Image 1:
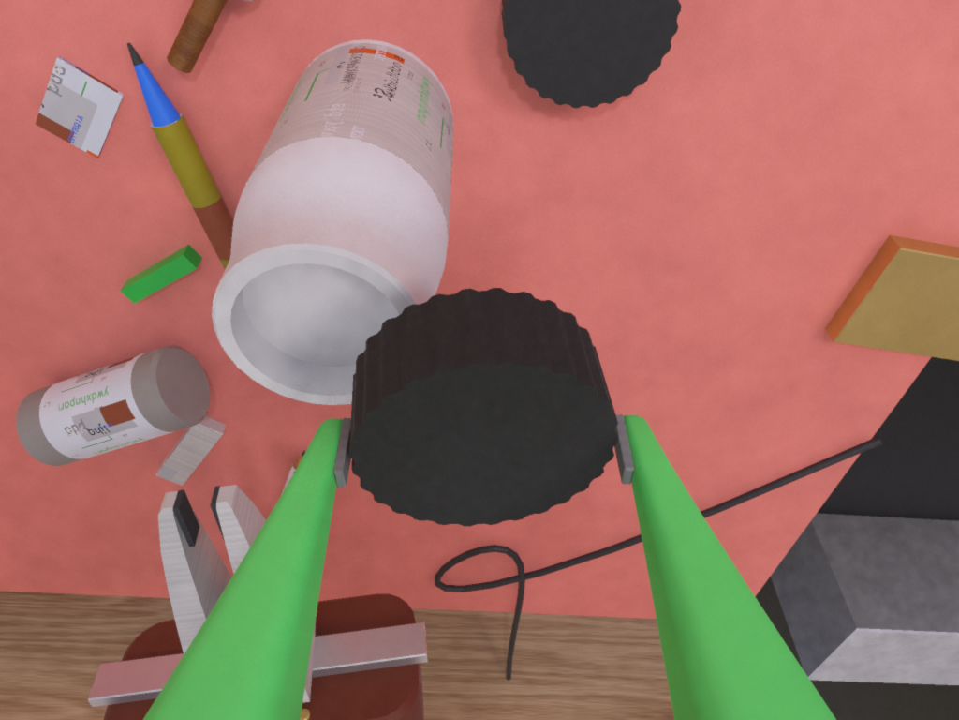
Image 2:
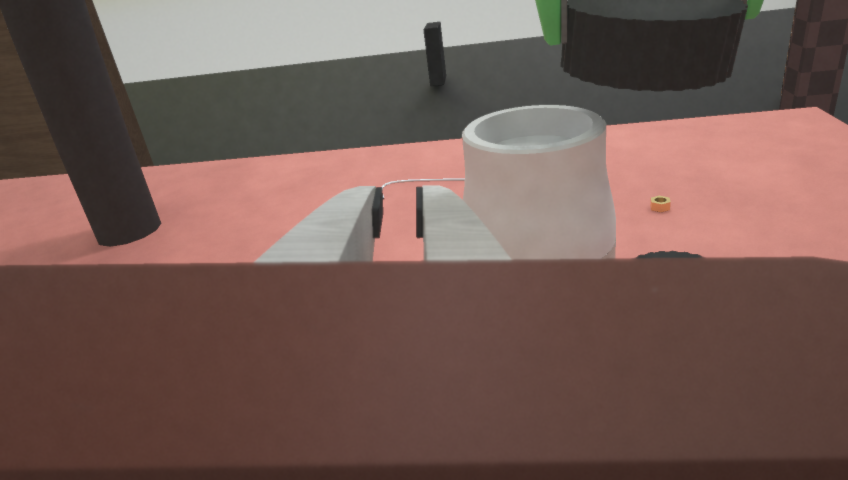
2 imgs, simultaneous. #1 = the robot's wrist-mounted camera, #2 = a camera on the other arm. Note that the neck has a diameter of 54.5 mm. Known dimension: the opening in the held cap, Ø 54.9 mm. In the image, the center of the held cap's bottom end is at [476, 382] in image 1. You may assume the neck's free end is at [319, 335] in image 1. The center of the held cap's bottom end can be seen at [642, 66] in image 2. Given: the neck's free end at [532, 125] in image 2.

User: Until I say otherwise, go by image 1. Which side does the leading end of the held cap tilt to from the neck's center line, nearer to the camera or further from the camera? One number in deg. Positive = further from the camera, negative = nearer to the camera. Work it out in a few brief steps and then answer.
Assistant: Leading end at [476, 382]
20 mm back along its center line: [485, 448]
If it were straight, that would be at [477, 445]
The difference has a component of 2.5 px further from the camera
At about 3.02 px/mm, that's 2.5 / 3.02 = 0.8 mm
Its rear end leans asin(0.8 / 20) = 2° that way, so its leading end points nearer to the camera
=> -2
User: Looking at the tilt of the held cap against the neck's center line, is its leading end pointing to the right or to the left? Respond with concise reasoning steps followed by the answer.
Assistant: Leading end at [476, 382]
20 mm back along its center line: [485, 448]
If it were straight, that would be at [477, 445]
The difference has a component of 8.7 px to the right
At about 4.5 px/mm, that's 8.7 / 4.5 = 1.9 mm
Its rear end leans asin(1.9 / 20) = 5° that way, so its leading end points to the left
=> Left
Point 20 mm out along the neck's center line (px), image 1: [305, 389]
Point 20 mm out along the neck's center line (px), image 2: [530, 72]
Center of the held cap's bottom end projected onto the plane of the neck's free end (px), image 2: [640, 112]
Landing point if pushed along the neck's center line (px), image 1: [476, 335]
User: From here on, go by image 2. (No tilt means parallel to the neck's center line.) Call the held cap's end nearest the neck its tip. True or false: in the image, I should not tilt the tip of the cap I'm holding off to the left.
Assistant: True
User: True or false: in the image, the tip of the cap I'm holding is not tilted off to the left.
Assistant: False
